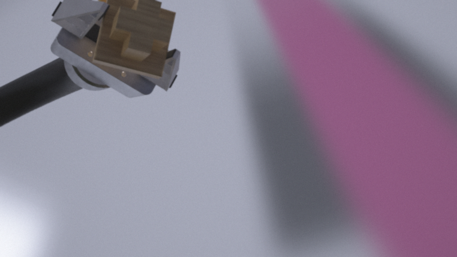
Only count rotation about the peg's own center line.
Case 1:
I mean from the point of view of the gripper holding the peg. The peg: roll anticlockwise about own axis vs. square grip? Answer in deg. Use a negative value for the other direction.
-17
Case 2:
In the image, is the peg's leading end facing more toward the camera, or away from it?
Toward
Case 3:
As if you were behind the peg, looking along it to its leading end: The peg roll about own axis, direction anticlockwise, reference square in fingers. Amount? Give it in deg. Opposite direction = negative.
-17
